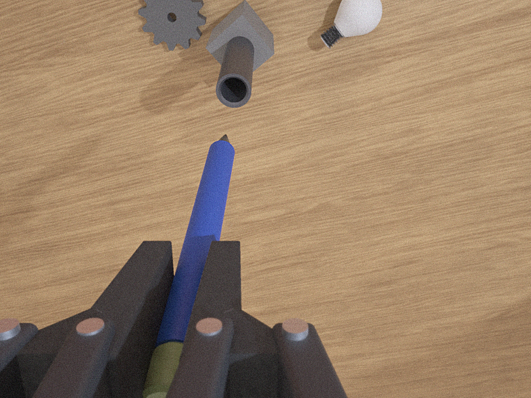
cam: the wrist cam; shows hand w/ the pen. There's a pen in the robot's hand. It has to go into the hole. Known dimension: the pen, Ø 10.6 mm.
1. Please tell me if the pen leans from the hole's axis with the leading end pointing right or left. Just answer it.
Right
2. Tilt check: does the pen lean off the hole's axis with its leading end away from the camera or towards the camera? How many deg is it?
1° towards
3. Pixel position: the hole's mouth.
(233, 91)
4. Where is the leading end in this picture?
(225, 135)
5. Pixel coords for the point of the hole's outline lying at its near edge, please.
(235, 78)
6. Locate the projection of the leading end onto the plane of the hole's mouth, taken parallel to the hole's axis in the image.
(233, 87)
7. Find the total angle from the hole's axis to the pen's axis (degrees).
2
